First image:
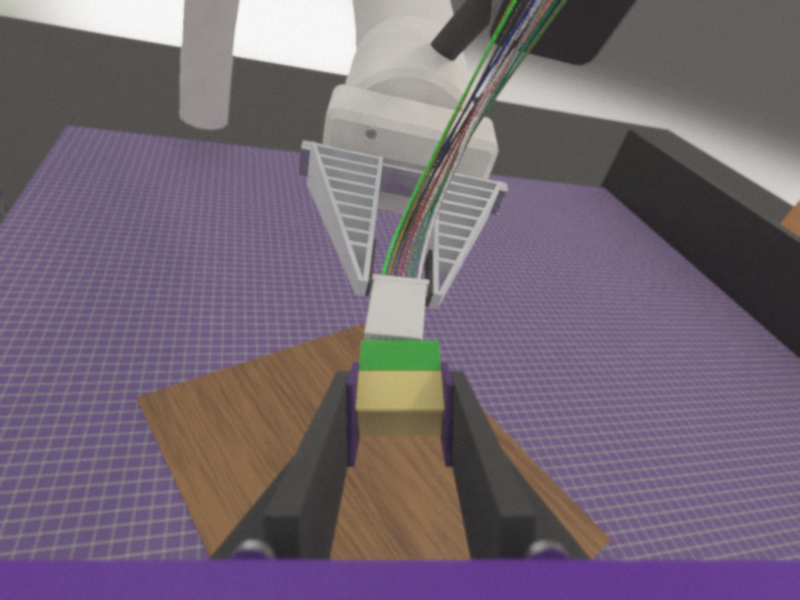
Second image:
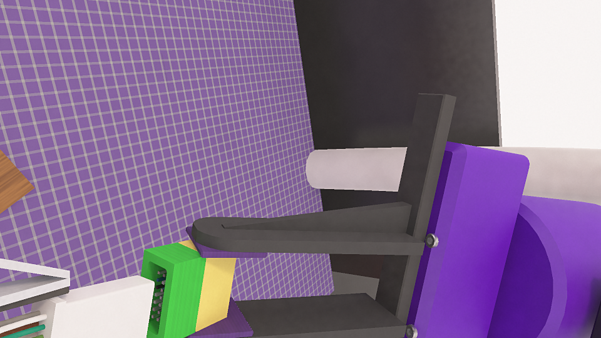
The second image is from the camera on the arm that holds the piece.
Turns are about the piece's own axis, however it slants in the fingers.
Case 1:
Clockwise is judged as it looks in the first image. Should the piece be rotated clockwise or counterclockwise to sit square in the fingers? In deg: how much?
clockwise, 9°

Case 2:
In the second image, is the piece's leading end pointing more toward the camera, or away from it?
away

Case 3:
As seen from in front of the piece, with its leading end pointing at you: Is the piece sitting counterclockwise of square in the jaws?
yes

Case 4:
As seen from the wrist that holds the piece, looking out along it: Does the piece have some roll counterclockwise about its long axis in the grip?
no

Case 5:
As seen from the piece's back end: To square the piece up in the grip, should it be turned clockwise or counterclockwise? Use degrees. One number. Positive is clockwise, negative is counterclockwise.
-9
